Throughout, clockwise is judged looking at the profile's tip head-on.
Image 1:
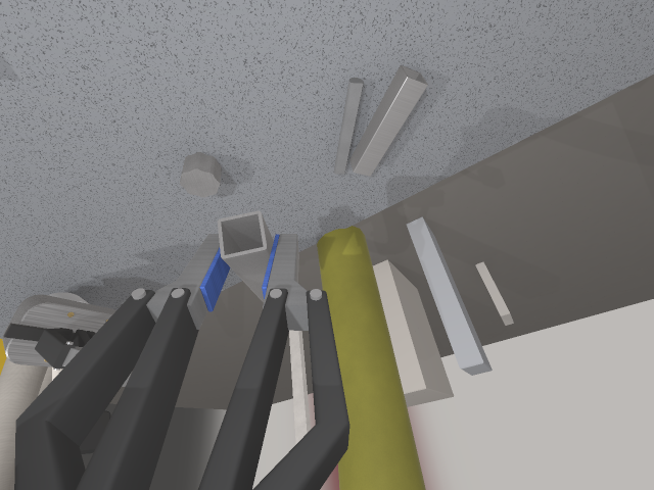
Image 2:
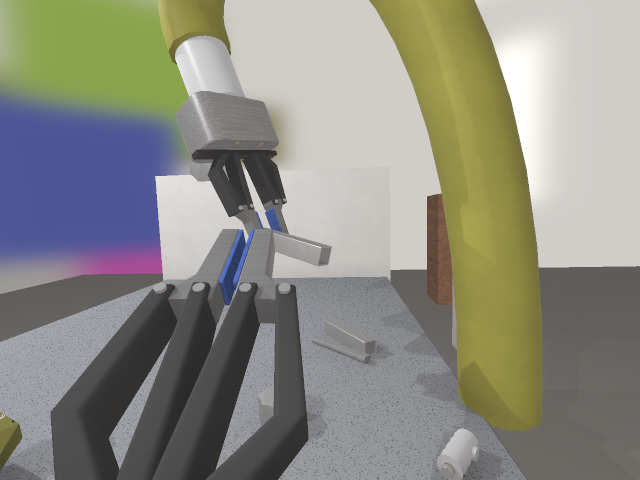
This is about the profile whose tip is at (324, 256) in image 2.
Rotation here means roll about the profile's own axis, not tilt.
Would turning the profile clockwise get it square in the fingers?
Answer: No
